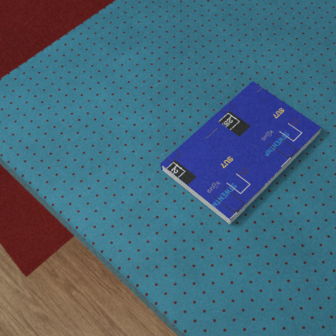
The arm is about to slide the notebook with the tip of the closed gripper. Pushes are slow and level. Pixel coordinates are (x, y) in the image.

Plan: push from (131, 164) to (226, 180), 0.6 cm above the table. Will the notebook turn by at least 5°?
Yes.
